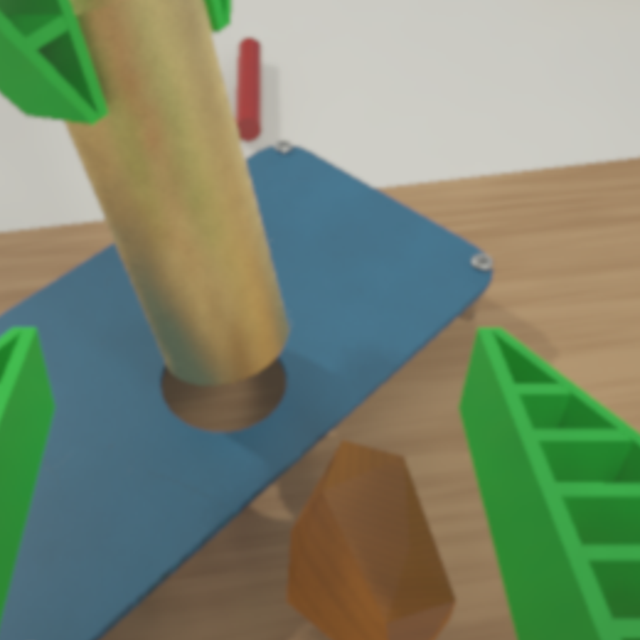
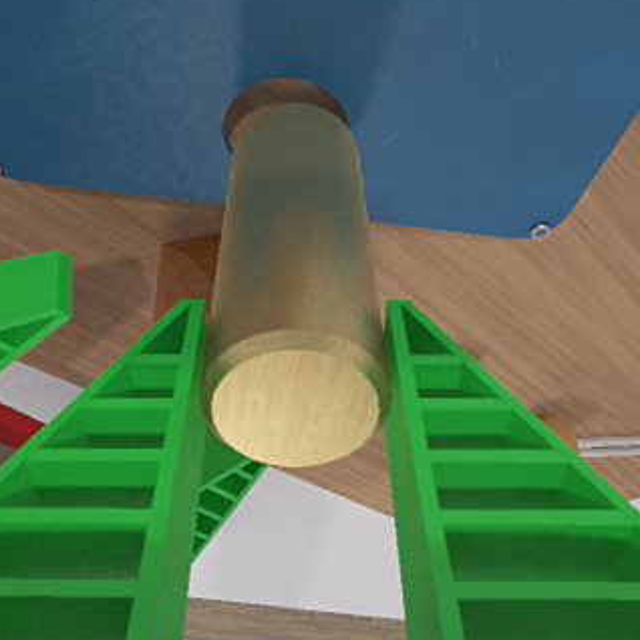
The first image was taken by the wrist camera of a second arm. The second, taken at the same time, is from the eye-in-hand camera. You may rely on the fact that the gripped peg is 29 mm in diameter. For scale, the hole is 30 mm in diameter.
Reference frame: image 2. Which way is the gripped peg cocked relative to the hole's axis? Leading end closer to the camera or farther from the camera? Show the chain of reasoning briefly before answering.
Leading end at [295, 160]
50 mm back along its center line: [295, 290]
If it were straight, that would be at [295, 341]
The difference has a component of 42.3 px closer to the camera
At about 3.14 px/mm, that's 42.3 / 3.14 = 13.5 mm
Its back end leans asin(13.5 / 50) = 16° that way, so its leading end points farther from the camera
Answer: Farther
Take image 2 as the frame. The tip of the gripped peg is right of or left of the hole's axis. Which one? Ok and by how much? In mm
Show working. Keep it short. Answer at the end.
Leading end at [295, 160], hole at [285, 132]
Gap along the axis ≈ 9.7 mm
Pushed straight in, it lands at [295, 132]
Its miss has a component of 10.1 px right
Scale that way ≈ 4.22 px/mm
Offset = 10.1 / 4.22 = 2.4 mm
Answer: Right, 2.4 mm
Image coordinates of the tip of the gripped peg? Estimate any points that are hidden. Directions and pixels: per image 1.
[228, 346]
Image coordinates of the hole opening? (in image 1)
[223, 379]
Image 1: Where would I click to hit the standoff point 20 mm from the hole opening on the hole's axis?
[219, 322]
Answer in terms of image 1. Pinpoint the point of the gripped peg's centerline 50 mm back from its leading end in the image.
[159, 145]
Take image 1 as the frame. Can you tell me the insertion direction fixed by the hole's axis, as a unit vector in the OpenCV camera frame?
[0.02, 0.59, 0.80]
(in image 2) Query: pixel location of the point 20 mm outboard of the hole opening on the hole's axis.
[284, 193]
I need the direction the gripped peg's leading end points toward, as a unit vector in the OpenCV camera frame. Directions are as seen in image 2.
[0.01, -0.67, 0.74]
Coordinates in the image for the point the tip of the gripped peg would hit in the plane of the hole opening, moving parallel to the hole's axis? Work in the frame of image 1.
[229, 372]
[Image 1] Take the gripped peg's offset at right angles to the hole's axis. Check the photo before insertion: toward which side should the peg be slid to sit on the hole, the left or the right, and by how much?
The left, 1.5 mm
